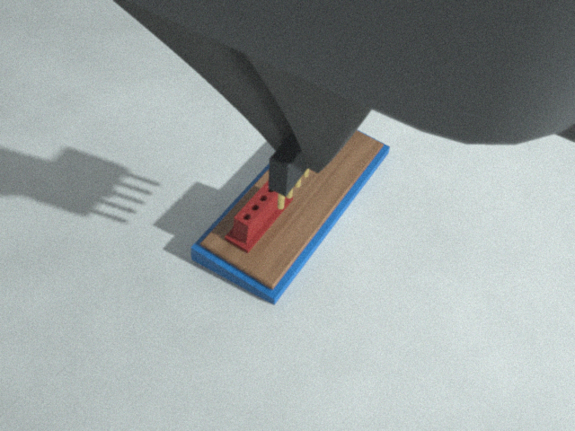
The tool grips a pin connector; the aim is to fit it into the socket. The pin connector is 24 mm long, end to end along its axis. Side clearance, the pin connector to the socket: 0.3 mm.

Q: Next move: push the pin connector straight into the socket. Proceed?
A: No. Swing the pin connector's back end 4 degrees to the right, pivoting on its leading end. Move the pin connector 10.6 mm to the left and 7.9 mm away from the viewer. Then slide it straight in.
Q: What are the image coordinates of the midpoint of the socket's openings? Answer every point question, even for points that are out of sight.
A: [262, 197]
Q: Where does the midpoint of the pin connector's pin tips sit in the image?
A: [297, 185]
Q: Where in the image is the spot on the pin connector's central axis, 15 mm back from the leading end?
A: [300, 153]
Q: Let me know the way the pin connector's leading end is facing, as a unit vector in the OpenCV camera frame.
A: [-0.06, 0.58, 0.81]
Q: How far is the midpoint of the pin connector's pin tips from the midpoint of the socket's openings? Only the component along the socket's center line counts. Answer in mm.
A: 19.1 mm
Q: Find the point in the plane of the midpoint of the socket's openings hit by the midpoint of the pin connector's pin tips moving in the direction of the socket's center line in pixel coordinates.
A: [289, 220]
